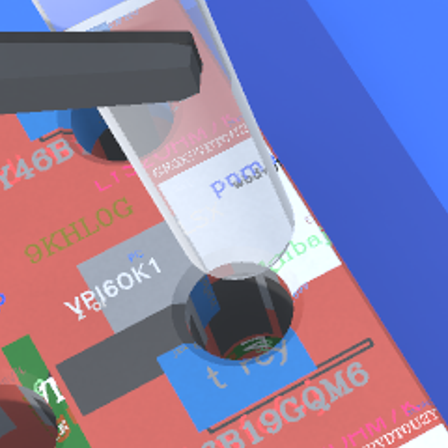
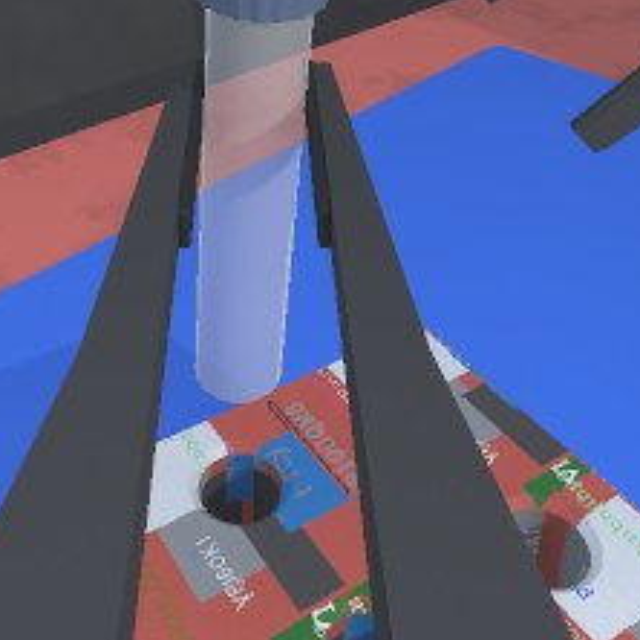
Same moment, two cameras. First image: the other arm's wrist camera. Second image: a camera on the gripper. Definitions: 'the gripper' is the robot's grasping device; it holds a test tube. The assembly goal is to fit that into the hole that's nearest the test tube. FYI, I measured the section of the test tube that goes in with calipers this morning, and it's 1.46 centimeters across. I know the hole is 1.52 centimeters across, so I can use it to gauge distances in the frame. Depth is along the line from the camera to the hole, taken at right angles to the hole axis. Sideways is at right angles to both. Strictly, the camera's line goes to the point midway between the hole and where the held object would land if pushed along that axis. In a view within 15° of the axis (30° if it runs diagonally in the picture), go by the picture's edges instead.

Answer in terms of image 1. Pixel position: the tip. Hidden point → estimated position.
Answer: (238, 229)

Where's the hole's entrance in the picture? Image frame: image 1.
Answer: (237, 305)

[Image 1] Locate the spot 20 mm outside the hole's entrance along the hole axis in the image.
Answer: (212, 236)

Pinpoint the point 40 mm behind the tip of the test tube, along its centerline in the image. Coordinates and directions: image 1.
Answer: (151, 59)

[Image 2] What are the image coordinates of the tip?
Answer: (237, 373)

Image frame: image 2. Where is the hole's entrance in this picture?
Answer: (240, 480)

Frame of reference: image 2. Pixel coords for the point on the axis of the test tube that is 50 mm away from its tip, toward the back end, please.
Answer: (253, 122)

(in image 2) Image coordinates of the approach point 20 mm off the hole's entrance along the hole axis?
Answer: (239, 393)

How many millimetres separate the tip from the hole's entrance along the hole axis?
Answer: 21 mm

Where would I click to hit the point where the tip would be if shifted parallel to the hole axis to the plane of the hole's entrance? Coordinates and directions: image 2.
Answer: (238, 464)

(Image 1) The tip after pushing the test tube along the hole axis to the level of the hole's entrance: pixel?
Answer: (263, 303)

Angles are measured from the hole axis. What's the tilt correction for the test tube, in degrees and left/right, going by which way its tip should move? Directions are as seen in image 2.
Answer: 3.0° right

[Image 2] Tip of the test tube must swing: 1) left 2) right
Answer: 2

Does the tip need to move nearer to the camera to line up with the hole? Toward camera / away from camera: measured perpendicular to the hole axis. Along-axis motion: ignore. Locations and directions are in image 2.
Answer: yes

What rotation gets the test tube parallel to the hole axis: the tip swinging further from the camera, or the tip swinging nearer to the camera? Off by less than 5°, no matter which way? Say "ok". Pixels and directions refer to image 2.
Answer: ok

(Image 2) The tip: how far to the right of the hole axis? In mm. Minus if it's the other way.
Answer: 0
